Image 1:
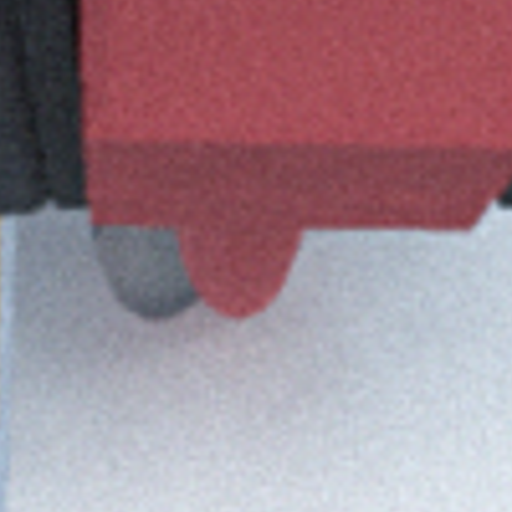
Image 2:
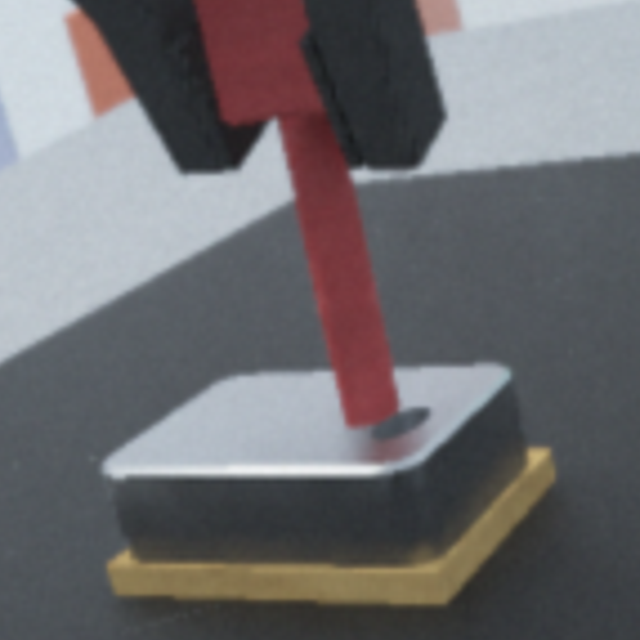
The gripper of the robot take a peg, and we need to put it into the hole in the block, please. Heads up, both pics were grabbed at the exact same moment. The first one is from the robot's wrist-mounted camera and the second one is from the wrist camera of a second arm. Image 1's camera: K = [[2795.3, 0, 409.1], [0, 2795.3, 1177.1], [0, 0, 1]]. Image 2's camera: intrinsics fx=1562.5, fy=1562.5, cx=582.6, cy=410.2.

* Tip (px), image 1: (237, 216)
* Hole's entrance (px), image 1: (157, 215)
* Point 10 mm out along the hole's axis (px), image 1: (160, 176)
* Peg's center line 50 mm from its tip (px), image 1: (280, 31)
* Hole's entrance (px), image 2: (402, 422)
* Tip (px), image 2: (373, 414)
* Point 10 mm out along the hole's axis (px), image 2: (387, 365)
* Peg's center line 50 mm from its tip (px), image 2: (305, 107)
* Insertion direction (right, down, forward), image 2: [0.19, 0.91, 0.36]
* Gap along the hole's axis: 1.6 mm
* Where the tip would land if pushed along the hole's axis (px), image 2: (375, 423)
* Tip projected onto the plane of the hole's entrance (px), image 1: (236, 221)
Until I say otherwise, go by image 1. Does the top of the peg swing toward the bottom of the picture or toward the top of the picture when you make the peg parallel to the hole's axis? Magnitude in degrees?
Up, 4 deg
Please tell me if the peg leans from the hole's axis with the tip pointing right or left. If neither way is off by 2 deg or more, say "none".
none
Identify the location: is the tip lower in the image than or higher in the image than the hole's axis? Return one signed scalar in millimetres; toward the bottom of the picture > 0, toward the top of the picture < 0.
0.3
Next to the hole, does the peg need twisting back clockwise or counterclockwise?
clockwise
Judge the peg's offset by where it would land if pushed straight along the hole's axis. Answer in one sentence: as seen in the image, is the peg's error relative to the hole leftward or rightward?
Its error is rightward.
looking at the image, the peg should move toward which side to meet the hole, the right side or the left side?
the left side
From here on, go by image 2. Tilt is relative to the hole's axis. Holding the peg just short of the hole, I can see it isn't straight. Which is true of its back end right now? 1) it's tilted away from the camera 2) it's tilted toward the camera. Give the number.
1
